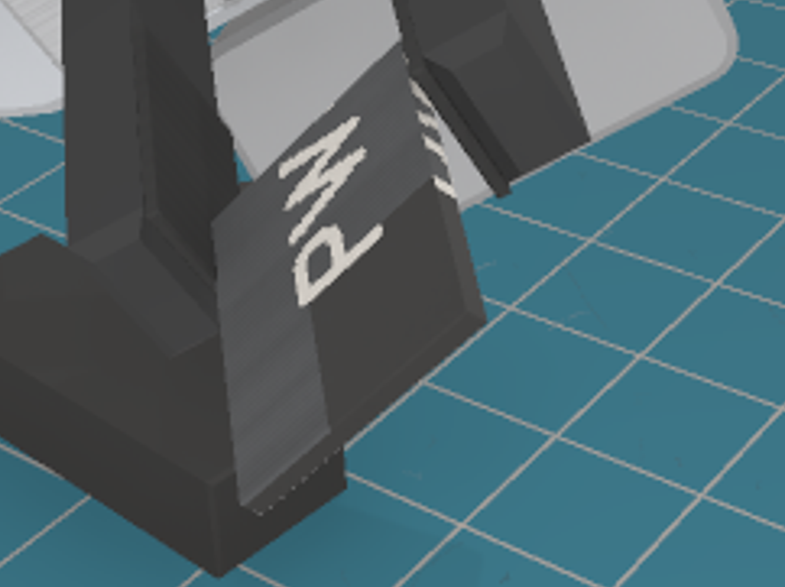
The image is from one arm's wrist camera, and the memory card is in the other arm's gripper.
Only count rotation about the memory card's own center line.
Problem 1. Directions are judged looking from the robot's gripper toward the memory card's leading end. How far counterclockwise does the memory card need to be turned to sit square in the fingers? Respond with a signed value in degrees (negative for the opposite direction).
18

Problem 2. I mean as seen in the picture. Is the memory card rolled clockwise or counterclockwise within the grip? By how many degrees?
Counterclockwise, 18°
